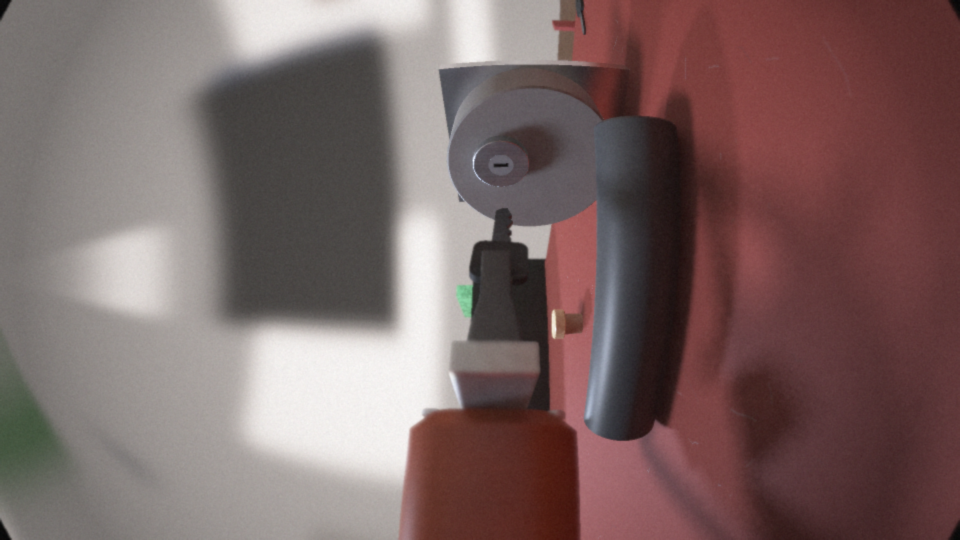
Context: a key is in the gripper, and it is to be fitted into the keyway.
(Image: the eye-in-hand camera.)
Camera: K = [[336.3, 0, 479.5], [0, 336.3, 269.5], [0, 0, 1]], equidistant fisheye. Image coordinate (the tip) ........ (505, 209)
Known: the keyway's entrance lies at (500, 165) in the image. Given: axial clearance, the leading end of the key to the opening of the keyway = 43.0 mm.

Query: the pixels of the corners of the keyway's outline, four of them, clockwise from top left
(493, 163), (508, 163), (508, 167), (493, 167)

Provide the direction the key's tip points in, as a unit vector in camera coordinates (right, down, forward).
[0.11, -0.67, 0.74]

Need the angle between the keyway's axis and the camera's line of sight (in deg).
33 degrees

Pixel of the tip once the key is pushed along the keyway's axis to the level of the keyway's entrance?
(504, 159)

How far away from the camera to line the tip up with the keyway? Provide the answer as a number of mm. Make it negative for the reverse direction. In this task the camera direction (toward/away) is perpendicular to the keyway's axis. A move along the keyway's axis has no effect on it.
4.1

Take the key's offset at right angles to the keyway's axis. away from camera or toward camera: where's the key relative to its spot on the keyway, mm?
toward camera, 4.1 mm

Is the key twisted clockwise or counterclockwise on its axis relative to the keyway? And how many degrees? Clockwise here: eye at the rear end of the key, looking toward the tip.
Clockwise, 3 degrees

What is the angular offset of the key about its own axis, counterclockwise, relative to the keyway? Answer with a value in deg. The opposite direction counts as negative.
-3

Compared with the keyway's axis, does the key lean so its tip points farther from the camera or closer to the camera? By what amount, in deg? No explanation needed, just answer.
Farther, 9 degrees

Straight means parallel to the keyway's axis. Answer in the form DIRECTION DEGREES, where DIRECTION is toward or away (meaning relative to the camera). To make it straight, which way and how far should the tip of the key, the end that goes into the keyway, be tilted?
toward 9

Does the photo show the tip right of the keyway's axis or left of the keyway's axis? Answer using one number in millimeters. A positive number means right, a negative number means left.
2.1

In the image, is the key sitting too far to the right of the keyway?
Yes

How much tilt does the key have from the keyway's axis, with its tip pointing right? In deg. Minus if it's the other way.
3

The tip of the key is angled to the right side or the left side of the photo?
It is angled to the right side.
